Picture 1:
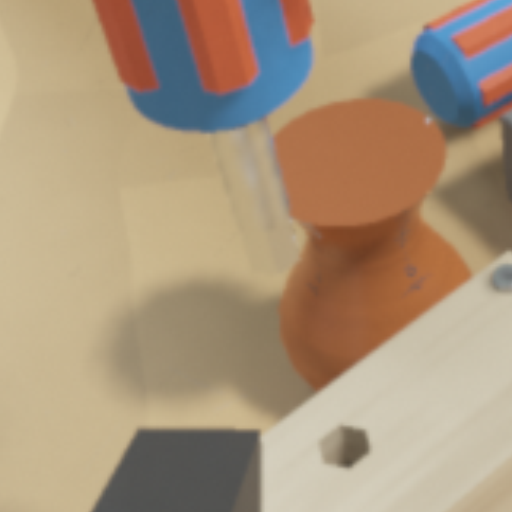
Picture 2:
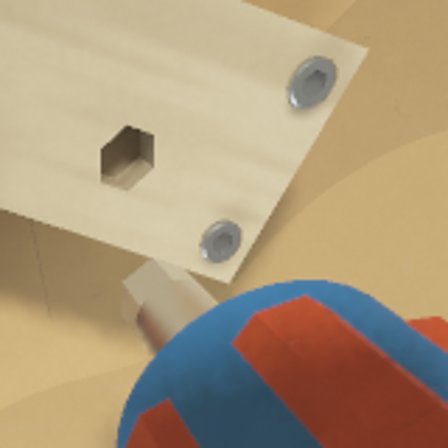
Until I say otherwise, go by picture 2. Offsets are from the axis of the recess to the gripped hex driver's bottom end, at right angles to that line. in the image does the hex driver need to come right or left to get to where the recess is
right
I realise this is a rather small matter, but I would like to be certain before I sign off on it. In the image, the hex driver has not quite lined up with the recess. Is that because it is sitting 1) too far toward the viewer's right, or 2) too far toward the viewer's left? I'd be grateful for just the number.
2
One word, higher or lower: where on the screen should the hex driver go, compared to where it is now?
higher
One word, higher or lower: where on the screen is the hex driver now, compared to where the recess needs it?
lower
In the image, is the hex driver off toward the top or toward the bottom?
Bottom
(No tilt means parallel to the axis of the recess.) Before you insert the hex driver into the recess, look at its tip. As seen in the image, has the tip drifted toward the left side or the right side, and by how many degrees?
The left side, 2 degrees
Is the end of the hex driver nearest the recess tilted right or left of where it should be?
left
